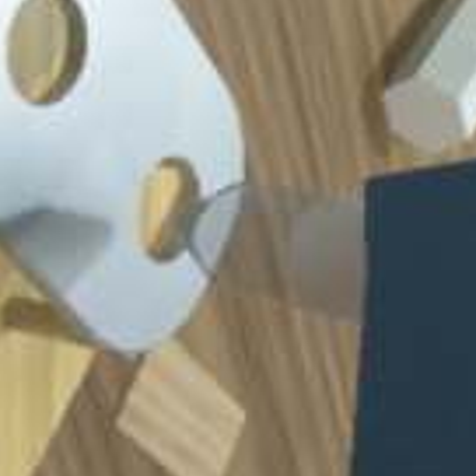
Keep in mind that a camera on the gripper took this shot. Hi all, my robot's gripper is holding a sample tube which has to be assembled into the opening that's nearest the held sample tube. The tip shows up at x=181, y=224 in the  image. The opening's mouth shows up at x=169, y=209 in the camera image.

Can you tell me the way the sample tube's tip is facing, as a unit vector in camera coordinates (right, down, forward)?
[-0.69, 0.03, 0.72]

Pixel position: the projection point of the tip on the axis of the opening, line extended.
x=213, y=215

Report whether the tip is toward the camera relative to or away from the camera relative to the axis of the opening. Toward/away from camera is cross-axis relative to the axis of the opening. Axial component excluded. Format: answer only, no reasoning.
Toward

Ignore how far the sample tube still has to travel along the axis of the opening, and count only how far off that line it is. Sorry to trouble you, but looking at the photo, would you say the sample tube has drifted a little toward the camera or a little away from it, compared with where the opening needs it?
toward

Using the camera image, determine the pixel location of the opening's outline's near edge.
x=138, y=203

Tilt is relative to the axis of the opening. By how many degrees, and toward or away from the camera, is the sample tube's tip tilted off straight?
17 degrees, away from the camera.

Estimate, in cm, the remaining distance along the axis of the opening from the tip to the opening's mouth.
0.72 cm
